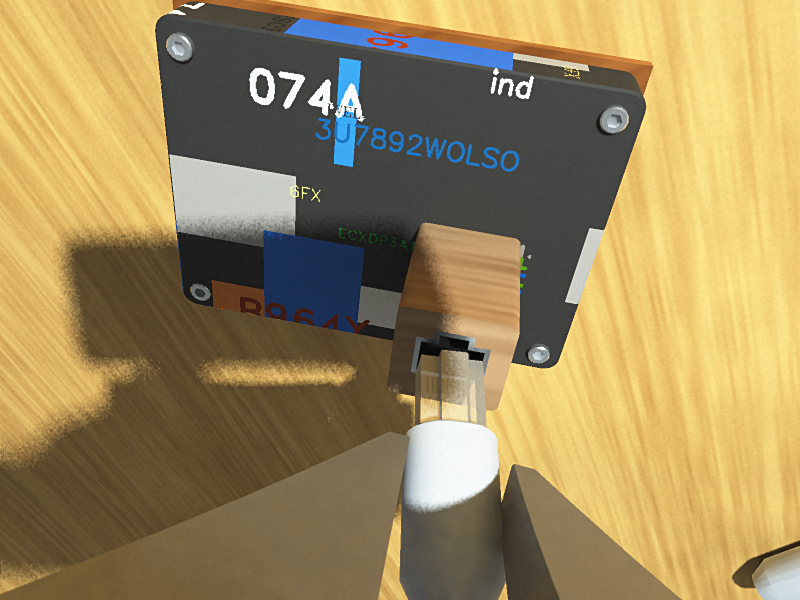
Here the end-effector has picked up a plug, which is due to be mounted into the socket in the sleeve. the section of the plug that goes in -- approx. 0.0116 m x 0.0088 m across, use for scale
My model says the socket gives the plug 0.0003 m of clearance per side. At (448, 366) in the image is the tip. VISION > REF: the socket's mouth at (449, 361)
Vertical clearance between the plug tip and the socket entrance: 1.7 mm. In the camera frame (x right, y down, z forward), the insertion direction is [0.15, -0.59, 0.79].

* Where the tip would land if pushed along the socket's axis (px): (449, 360)
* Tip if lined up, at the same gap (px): (449, 367)
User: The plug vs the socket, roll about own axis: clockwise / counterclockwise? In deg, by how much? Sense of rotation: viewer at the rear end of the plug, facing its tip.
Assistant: 3° clockwise
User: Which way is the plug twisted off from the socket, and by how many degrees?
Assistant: Clockwise, 3°
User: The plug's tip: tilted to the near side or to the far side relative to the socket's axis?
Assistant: Near side
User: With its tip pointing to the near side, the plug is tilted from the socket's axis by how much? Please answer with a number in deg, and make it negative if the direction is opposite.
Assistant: 14
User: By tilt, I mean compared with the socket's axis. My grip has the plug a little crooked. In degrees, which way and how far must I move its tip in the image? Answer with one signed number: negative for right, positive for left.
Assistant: -7°
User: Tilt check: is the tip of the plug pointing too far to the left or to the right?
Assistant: left
